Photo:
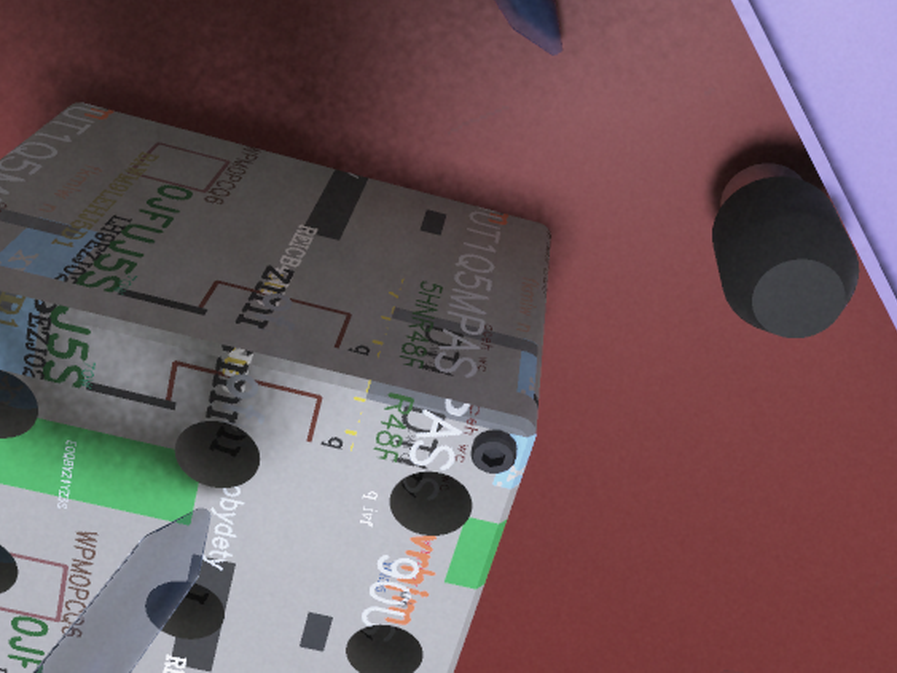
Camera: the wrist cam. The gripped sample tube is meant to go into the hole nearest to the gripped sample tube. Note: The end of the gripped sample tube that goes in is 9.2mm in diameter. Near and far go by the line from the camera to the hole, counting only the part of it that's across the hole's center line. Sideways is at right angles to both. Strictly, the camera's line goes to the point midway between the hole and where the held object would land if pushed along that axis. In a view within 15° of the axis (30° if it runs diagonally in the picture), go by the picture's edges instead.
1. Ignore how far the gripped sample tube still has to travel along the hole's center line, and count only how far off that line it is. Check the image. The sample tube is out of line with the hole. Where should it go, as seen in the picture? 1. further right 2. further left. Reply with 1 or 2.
2
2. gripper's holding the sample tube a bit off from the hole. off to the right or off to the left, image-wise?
to the right
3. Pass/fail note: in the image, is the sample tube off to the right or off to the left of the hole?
Off to the right
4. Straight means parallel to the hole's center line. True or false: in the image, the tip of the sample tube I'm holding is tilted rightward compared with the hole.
True
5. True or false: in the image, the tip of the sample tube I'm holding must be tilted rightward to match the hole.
False
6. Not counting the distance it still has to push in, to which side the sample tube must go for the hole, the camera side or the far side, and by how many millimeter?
To the camera side, 3.1 mm.
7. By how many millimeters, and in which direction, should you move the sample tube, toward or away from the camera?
3.1 mm toward the camera
